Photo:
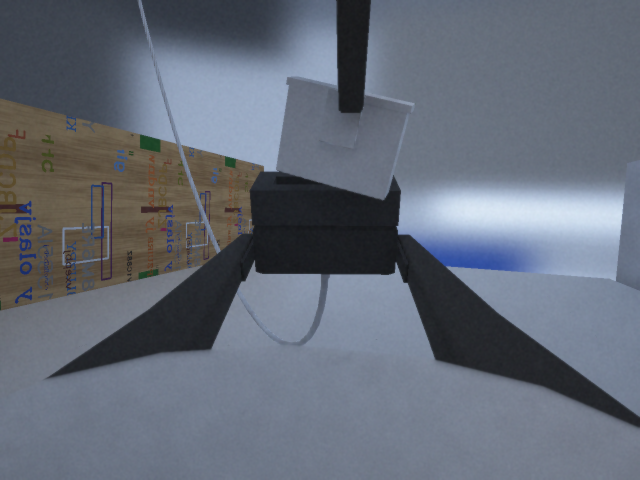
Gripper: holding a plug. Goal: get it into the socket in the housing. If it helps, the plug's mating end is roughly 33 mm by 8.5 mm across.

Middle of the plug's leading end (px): (332, 182)
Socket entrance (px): (325, 180)
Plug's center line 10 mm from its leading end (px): (339, 149)
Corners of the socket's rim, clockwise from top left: (276, 176), (375, 176), (378, 184), (272, 184)
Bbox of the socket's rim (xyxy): [272, 176, 378, 184]
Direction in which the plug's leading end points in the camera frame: [-0.19, 0.89, 0.41]
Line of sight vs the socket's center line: 74 deg
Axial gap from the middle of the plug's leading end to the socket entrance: 3.4 mm
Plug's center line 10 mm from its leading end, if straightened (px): (332, 148)
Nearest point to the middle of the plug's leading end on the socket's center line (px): (325, 170)
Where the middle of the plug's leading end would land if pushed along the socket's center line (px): (332, 192)
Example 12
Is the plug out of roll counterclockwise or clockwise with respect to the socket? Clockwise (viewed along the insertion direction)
Clockwise
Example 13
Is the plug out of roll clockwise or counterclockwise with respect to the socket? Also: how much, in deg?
16 deg clockwise
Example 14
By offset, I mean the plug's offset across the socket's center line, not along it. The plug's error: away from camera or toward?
Toward the camera.
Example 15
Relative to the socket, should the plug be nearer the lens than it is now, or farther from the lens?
Farther
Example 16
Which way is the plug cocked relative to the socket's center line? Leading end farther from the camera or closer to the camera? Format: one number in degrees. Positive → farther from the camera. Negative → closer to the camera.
0
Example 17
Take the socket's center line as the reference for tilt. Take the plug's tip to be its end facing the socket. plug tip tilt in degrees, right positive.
-11
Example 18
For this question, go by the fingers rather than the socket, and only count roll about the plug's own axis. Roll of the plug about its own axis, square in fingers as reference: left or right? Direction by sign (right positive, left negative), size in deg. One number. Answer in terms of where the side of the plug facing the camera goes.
-16
